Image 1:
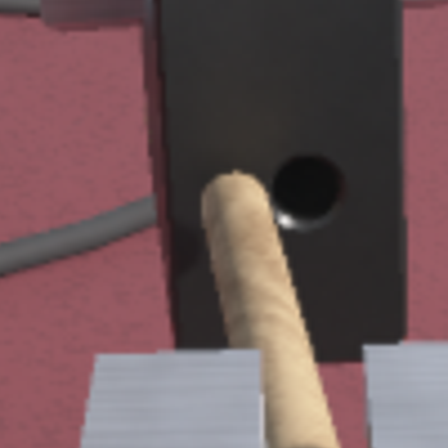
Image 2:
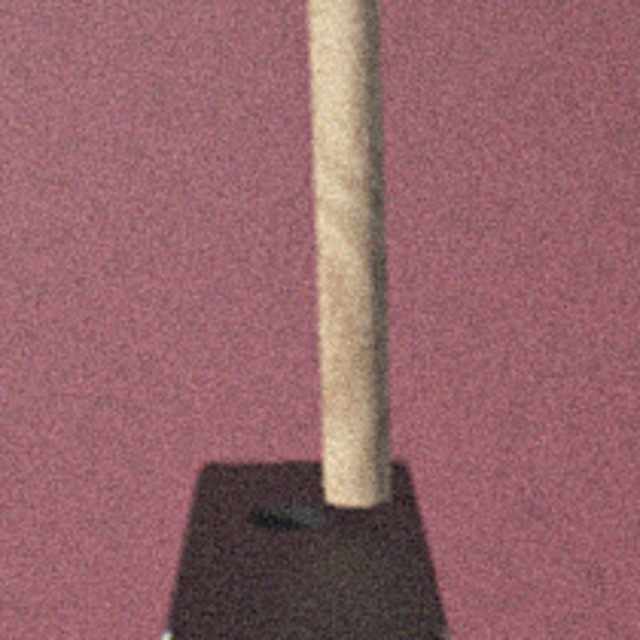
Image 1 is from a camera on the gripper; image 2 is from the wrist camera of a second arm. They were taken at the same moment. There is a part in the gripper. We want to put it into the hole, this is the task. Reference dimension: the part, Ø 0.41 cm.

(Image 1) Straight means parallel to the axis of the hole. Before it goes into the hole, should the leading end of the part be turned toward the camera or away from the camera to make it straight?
away

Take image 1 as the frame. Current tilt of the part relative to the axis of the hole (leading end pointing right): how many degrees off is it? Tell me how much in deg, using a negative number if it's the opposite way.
0

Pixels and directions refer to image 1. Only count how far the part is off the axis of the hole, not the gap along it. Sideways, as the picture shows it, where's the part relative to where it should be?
Too far left

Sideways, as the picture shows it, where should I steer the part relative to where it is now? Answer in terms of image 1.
Further right
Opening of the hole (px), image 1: (306,192)
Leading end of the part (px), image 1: (233,204)
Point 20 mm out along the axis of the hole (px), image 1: (348,325)
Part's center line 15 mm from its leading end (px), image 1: (261,311)
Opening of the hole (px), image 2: (284,517)
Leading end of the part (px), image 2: (358,496)
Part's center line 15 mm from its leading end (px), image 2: (352,260)
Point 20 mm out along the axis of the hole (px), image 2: (277,202)
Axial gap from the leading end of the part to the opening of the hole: 1.4 mm
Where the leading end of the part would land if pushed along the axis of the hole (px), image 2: (358,516)
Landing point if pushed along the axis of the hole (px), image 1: (232,196)
